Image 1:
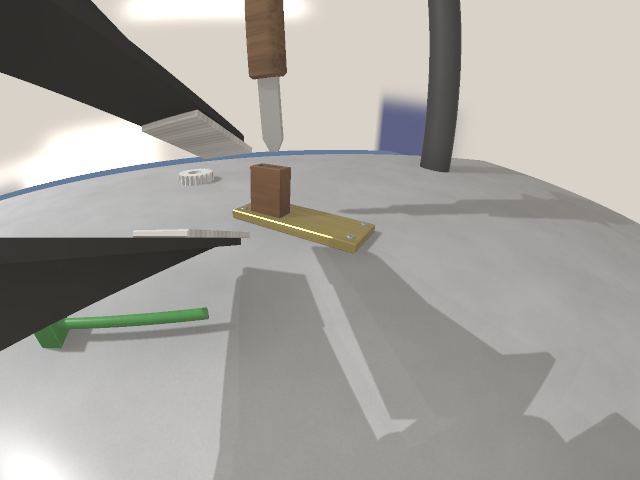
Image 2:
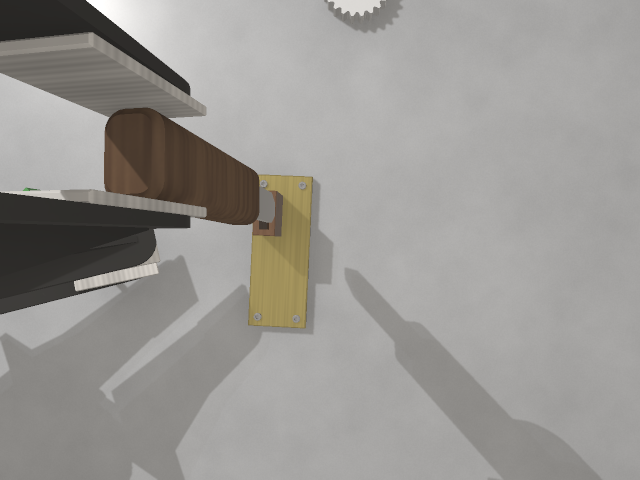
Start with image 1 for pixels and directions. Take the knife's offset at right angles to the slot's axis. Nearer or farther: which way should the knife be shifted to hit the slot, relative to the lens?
Nearer
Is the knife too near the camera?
No
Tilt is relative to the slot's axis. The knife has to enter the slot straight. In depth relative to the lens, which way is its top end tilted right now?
Toward the lens
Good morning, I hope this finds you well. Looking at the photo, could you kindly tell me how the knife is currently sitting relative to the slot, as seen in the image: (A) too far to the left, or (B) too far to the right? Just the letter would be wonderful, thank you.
B
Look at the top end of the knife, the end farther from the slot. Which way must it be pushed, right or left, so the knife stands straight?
Right
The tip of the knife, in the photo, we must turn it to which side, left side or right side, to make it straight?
left
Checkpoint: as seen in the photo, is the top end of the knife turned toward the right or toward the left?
left
